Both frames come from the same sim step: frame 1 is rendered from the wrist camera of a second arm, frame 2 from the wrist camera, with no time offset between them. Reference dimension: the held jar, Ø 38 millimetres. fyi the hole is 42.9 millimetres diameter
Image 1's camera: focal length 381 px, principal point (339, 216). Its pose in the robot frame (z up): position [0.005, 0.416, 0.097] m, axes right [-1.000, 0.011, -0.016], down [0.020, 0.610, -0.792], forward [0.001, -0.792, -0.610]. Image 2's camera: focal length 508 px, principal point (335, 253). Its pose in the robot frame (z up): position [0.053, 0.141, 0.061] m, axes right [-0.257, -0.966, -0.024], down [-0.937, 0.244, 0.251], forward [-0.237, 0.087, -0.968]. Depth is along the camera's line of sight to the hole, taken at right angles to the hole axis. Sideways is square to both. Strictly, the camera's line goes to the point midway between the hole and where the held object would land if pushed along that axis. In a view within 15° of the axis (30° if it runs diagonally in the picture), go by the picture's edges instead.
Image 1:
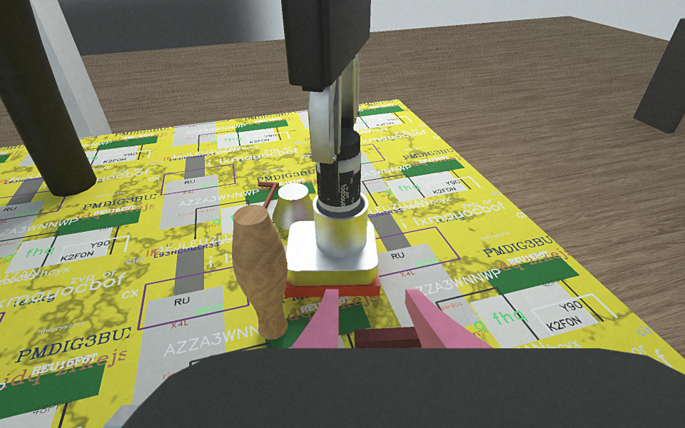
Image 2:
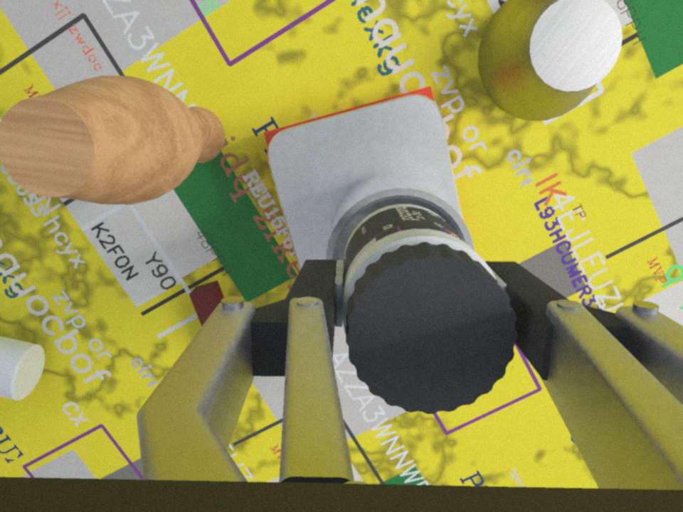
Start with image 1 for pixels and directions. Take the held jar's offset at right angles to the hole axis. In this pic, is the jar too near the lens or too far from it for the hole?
Too far

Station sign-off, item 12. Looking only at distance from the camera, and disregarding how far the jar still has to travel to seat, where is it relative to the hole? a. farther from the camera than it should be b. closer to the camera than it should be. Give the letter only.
a

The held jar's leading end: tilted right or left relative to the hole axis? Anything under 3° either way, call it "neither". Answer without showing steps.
neither

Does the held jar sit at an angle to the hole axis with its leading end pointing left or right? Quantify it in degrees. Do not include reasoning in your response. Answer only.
0°
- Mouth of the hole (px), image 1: (340, 202)
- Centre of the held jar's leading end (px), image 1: (339, 201)
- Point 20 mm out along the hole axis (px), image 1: (340, 184)
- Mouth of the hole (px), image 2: (399, 262)
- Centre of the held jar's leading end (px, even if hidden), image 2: (401, 259)
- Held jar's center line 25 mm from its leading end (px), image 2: (410, 282)
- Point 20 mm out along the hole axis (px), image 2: (406, 280)
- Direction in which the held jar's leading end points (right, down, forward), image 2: [0.03, -0.25, 0.97]
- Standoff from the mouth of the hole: 1.4 mm
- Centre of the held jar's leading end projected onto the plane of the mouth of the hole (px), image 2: (400, 258)
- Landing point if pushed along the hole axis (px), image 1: (339, 202)
